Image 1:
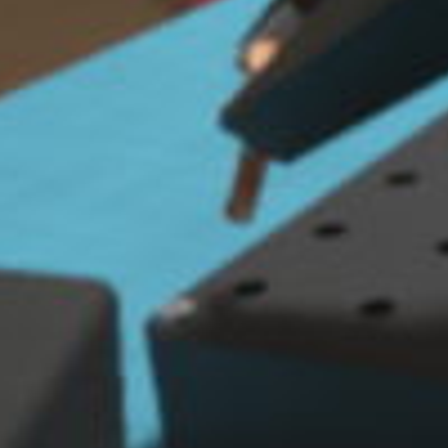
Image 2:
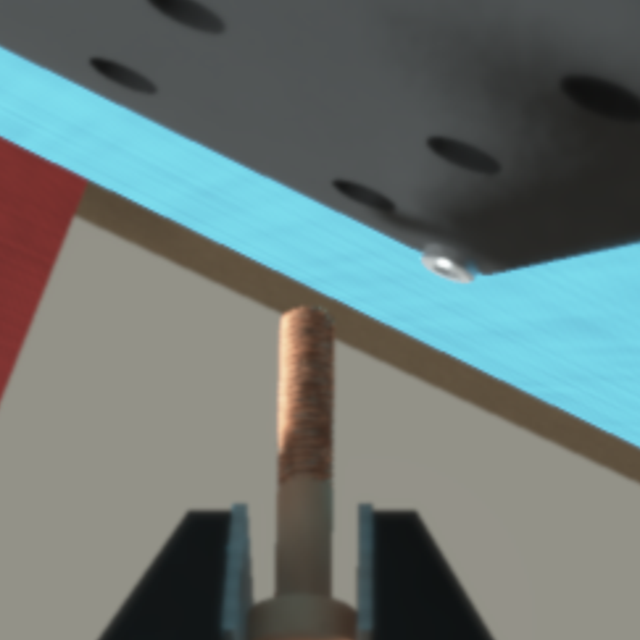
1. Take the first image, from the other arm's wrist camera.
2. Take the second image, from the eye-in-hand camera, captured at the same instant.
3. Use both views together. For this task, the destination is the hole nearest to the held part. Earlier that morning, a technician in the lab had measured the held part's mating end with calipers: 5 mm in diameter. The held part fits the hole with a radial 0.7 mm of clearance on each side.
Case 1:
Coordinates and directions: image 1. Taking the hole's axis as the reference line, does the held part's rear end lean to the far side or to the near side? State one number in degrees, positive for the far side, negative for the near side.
-27.0

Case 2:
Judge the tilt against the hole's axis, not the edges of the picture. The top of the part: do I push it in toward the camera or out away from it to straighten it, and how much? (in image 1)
Out away from the camera, 27.0 degrees

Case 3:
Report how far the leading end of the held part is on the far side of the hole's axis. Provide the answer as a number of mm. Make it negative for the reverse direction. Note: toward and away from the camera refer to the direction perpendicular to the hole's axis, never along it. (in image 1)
+0.6

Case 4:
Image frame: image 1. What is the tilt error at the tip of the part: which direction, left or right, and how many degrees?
Left, 16.3°

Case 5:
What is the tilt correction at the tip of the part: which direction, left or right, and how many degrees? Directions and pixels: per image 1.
Right, 16.3°
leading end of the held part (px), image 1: (238, 214)
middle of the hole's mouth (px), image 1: (249, 288)
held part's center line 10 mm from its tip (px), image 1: (250, 171)
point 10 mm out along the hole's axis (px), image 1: (240, 231)
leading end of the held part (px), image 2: (308, 321)
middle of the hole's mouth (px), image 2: (364, 195)
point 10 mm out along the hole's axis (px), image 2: (324, 296)
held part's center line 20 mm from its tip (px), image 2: (304, 513)
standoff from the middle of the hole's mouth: 12.7 mm
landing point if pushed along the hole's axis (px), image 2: (358, 193)
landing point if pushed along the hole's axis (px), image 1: (249, 287)
